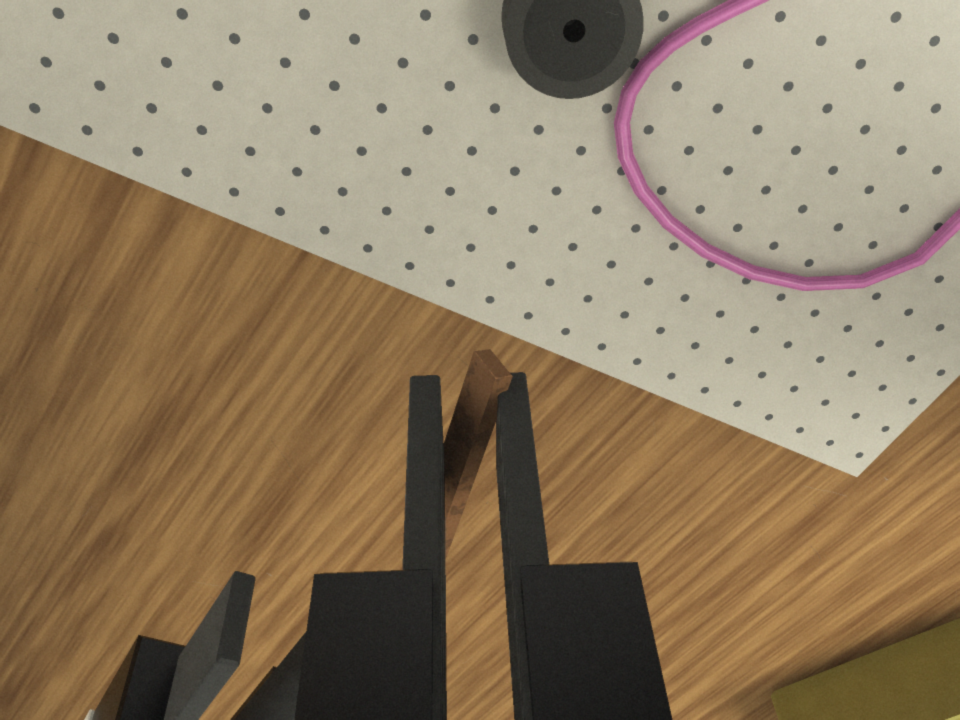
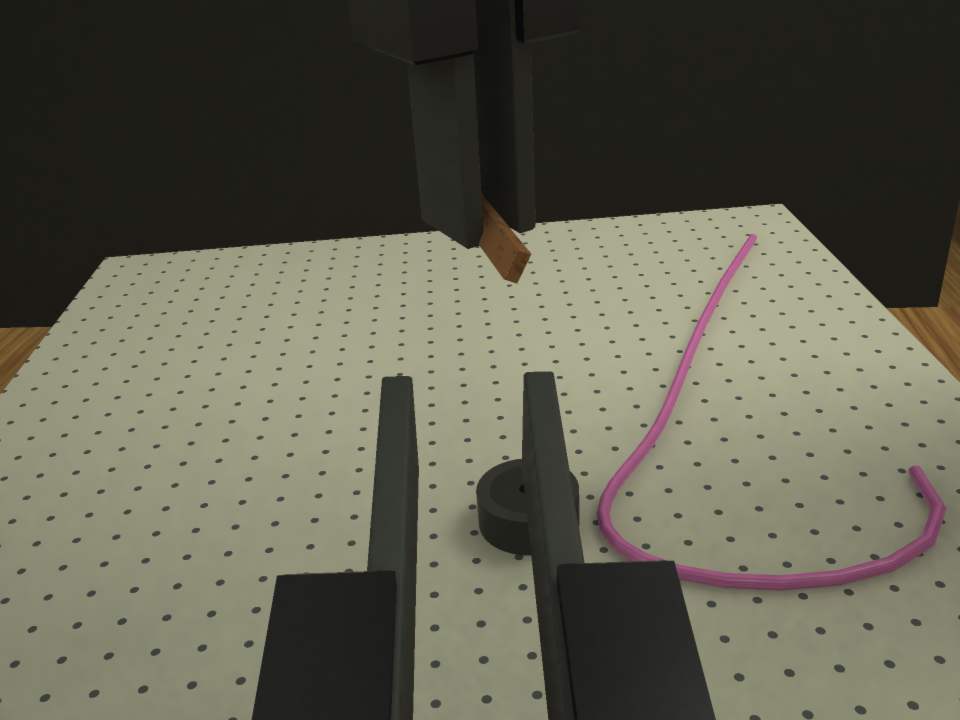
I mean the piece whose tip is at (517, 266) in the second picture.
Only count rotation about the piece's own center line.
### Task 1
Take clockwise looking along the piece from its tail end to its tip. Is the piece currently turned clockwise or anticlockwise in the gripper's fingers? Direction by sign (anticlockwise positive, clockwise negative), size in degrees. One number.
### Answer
28.4

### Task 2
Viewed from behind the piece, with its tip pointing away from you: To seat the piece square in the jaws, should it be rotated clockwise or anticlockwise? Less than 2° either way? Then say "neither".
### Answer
Clockwise
